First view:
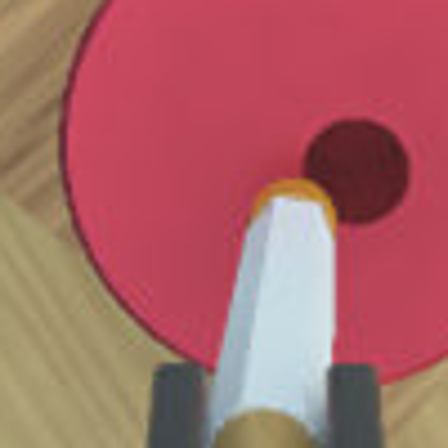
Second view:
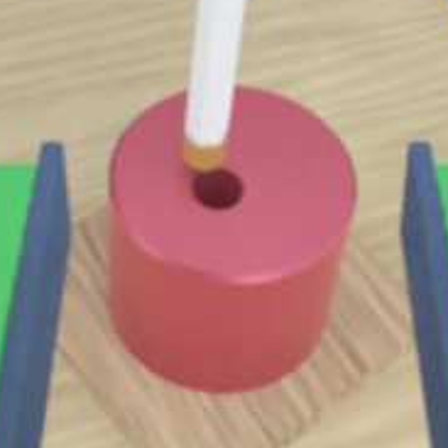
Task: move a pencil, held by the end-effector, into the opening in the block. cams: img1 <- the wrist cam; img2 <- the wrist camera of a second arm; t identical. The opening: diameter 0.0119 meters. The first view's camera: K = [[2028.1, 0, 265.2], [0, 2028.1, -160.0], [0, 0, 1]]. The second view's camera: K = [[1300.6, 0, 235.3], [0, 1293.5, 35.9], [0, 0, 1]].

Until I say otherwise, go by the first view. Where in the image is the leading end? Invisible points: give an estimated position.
(293, 218)
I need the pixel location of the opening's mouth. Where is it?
(355, 171)
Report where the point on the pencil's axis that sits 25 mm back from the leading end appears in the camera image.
(286, 273)
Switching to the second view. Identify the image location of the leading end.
(203, 156)
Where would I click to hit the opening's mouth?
(217, 188)
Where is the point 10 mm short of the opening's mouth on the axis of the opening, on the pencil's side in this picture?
(220, 160)
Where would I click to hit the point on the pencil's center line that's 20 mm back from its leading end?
(210, 98)
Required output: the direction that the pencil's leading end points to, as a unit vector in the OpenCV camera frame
[-0.09, 0.69, 0.72]
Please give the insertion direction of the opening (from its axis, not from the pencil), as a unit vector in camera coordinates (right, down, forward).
[-0.08, 0.69, 0.72]
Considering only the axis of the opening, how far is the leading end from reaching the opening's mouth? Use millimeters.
2 mm
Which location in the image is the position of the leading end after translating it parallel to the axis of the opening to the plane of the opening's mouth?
(202, 161)
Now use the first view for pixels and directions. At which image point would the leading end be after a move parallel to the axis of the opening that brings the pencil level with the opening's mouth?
(293, 215)
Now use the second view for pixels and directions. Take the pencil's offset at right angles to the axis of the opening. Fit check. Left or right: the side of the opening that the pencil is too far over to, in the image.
Left
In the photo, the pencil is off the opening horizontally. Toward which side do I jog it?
The right side
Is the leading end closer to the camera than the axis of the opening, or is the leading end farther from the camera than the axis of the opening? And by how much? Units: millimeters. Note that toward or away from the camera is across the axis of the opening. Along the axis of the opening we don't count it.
7 mm farther
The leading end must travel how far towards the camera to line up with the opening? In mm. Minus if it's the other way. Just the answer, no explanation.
7
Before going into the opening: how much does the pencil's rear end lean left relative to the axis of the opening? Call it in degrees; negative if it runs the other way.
-1
